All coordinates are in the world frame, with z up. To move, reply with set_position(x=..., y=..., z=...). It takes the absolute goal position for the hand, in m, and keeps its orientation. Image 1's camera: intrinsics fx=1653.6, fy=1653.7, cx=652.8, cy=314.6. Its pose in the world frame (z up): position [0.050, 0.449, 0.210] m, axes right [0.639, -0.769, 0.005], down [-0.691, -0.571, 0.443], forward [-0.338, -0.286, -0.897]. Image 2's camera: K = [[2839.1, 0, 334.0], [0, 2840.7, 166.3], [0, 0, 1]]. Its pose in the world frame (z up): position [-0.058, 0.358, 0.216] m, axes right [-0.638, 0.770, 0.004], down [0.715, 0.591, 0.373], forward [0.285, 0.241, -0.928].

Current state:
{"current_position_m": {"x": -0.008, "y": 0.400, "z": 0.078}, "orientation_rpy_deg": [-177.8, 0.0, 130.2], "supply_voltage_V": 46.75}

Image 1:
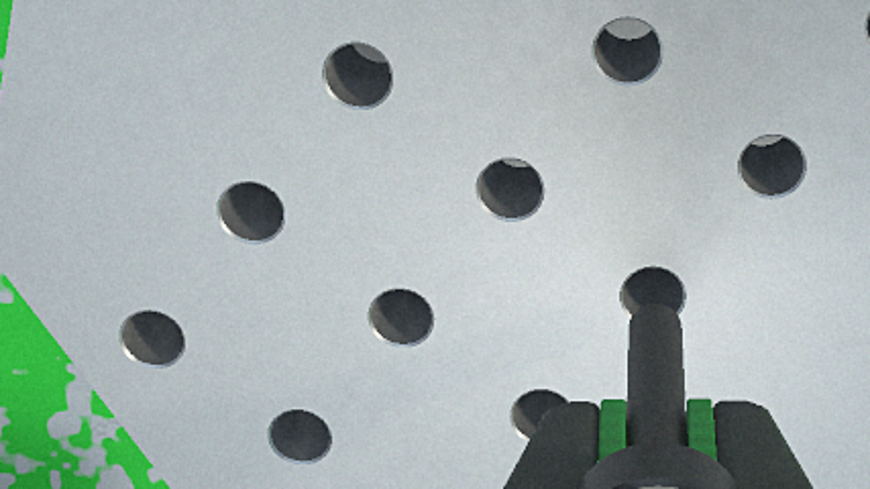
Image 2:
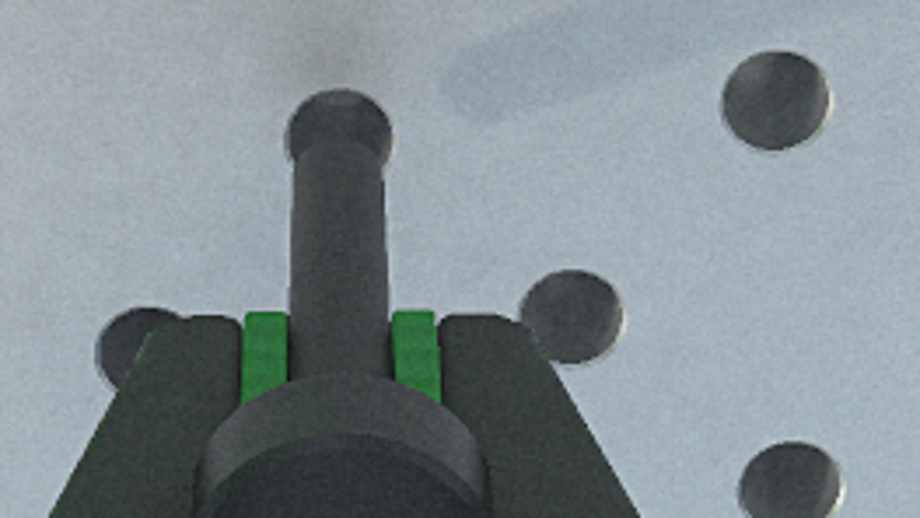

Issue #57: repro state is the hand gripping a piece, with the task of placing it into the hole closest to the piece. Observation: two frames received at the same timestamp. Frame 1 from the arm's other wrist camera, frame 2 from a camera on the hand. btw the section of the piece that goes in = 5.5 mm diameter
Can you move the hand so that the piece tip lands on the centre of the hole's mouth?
set_position(x=-0.008, y=0.400, z=0.072)
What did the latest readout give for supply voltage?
46.75 V
